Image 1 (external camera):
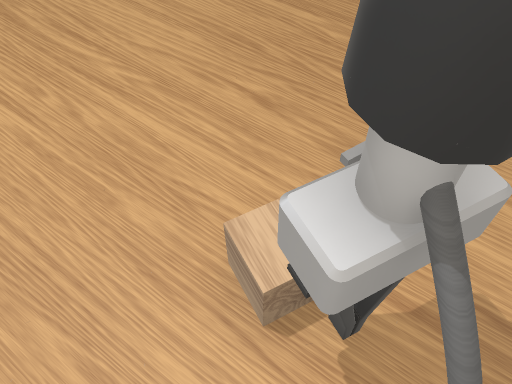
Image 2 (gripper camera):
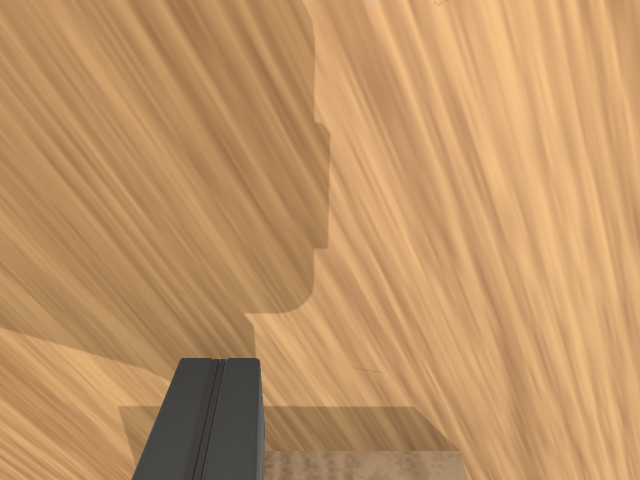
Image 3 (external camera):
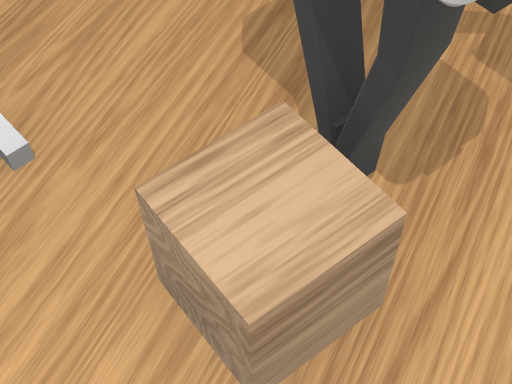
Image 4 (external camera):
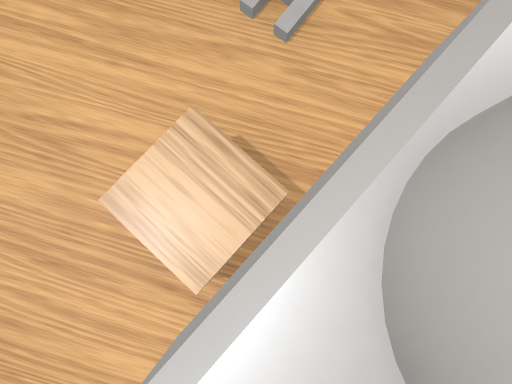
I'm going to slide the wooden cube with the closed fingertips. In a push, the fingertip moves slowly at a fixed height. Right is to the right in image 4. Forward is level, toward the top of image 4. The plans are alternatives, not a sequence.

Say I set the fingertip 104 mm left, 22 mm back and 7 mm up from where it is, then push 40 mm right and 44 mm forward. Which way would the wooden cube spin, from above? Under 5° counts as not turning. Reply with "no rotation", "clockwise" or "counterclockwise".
no rotation

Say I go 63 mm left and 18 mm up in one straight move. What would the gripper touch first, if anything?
The wooden cube

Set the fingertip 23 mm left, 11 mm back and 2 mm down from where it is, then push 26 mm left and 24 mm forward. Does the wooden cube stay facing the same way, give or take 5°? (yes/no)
yes
